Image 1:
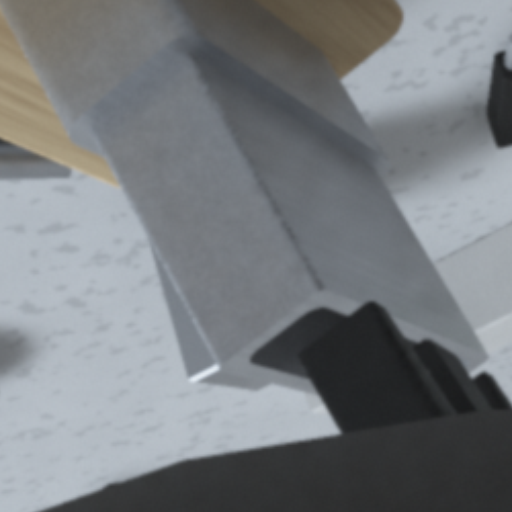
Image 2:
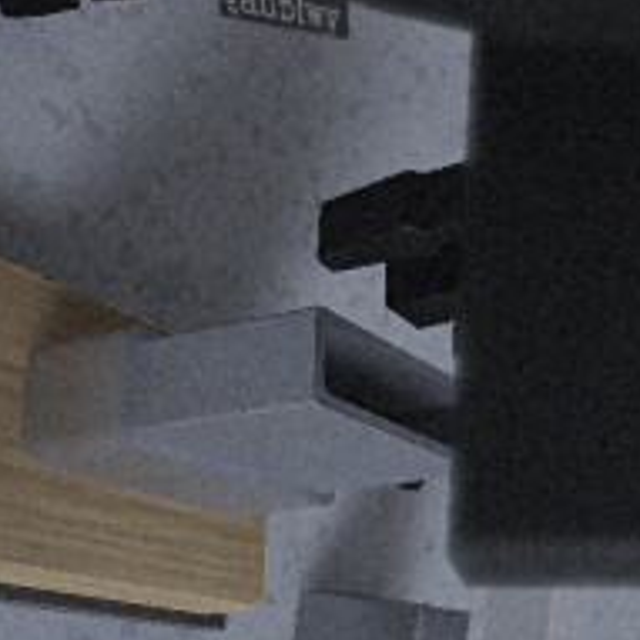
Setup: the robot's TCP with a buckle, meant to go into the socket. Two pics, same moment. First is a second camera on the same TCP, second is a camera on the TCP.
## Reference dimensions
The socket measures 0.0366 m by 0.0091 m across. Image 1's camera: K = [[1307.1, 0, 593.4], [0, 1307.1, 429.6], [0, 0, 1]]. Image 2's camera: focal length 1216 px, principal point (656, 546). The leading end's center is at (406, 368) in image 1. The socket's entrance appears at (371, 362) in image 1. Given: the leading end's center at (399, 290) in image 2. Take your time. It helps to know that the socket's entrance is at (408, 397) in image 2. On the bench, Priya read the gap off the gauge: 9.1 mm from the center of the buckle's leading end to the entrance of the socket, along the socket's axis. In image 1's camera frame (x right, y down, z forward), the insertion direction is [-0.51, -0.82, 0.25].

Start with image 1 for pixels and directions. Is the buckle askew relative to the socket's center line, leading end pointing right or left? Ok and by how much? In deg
2° left
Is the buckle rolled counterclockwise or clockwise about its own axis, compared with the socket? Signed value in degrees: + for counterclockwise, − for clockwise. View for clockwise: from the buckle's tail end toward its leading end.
-5
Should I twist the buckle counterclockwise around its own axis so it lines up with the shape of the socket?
Yes
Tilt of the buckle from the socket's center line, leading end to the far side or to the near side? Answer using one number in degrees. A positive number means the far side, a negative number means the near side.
1
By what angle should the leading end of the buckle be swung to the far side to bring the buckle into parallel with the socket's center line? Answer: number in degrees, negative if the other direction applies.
-1
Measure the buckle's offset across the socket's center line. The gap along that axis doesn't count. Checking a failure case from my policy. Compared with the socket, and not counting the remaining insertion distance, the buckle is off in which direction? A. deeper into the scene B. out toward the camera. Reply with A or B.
B
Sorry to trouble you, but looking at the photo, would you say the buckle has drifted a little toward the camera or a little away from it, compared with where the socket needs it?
toward
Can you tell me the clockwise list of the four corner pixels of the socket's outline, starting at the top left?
(241, 361), (317, 304), (473, 363), (413, 407)
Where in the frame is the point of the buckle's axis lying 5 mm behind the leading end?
(435, 411)
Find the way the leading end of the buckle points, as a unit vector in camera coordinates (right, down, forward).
[-0.54, -0.80, 0.26]
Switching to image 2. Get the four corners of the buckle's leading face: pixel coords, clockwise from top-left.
(319, 200), (467, 315), (466, 367), (316, 260)
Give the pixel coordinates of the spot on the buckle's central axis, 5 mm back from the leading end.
(434, 282)
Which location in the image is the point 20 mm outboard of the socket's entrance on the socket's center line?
(537, 376)
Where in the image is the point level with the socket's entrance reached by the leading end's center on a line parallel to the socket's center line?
(338, 303)
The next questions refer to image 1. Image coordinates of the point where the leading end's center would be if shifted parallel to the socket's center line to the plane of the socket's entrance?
(359, 287)
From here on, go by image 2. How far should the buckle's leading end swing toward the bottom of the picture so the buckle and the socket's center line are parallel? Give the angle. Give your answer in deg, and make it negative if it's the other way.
-2
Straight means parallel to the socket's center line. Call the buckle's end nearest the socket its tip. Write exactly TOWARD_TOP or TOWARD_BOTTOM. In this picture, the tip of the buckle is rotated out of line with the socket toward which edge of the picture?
TOWARD_BOTTOM
